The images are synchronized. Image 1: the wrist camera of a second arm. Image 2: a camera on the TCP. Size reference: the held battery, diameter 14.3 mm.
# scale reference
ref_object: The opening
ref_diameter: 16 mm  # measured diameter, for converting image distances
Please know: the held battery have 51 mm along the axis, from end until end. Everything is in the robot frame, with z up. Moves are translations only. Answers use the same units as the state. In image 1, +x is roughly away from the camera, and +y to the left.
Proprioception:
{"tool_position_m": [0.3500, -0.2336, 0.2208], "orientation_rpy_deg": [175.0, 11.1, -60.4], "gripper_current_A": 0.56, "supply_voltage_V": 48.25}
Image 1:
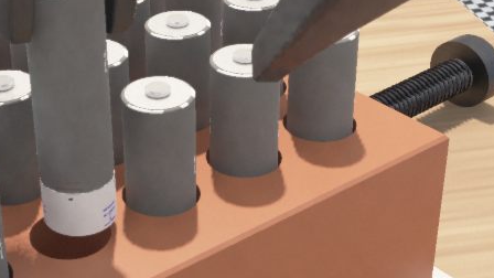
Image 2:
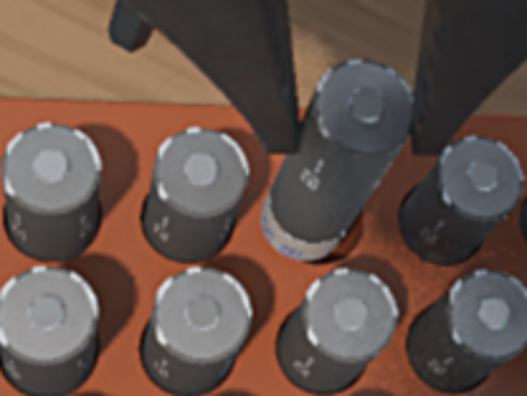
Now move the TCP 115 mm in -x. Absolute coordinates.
[0.2350, -0.2336, 0.2208]
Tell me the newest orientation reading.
[175.0, 11.1, -60.4]
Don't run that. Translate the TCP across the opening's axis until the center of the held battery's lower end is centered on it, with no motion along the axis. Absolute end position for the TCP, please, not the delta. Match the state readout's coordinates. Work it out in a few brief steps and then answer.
Now at [0.3500, -0.2336, 0.2208]
Move by [-0.0024, 0.0022, 0.0000]
x: 0.3500 - 0.0024 = 0.3476
y: -0.2336 + 0.0022 = -0.2314
z: 0.2208 + 0.0000 = 0.2208
=> [0.3476, -0.2314, 0.2208]
